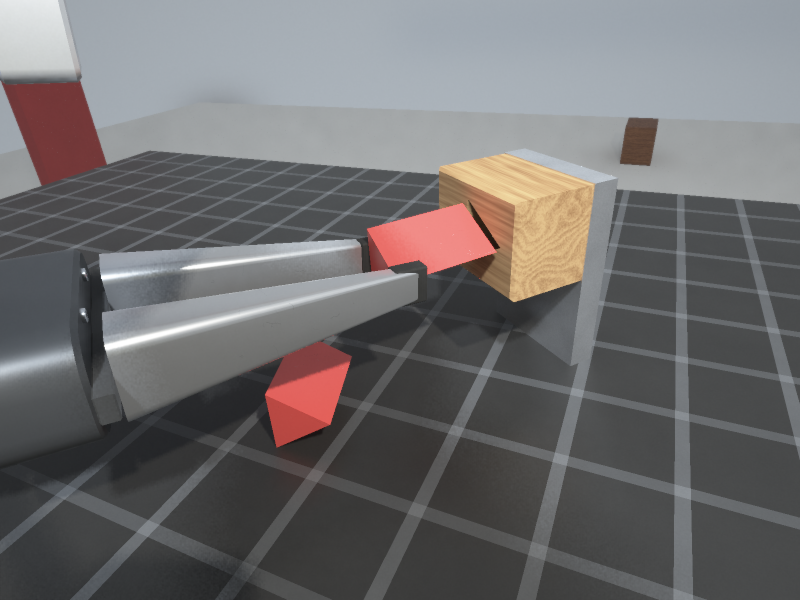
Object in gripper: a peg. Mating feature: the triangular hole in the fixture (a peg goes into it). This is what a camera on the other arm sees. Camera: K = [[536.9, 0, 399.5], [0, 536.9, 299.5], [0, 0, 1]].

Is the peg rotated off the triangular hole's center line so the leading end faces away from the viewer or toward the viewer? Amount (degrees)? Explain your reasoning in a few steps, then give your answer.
Leading end at (473, 239)
50 mm back along its center line: (382, 266)
If it were straight, that would be at (381, 263)
The difference has a component of 0.4 px toward the viewer
At about 0.8 px/mm, that's 0.4 / 0.8 = 0.5 mm
Its rear end leans asin(0.5 / 50) = 1° that way, so its leading end points away from the viewer
=> Away, 1°

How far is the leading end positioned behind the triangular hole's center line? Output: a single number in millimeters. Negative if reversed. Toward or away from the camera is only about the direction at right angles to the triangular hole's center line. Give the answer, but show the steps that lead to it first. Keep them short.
Leading end at (473, 239), triangular hole at (477, 234)
Gap along the axis ≈ 2.4 mm
Pushed straight in, it lands at (477, 238)
Its miss has a component of 0.8 px away from the viewer
Scale that way ≈ 1.09 px/mm
Offset = 0.8 / 1.09 = 0.7 mm
=> 0.7

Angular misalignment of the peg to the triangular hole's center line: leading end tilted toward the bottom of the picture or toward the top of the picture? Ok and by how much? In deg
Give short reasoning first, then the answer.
Leading end at (473, 239)
50 mm back along its center line: (382, 266)
If it were straight, that would be at (381, 263)
The difference has a component of 3.4 px toward the bottom of the picture
At about 2.21 px/mm, that's 3.4 / 2.21 = 1.5 mm
Its rear end leans asin(1.5 / 50) = 2° that way, so its leading end points toward the top of the picture
=> Up, 2°
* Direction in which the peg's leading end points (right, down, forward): [0.88, -0.29, 0.38]
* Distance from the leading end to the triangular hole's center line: 1.7 mm
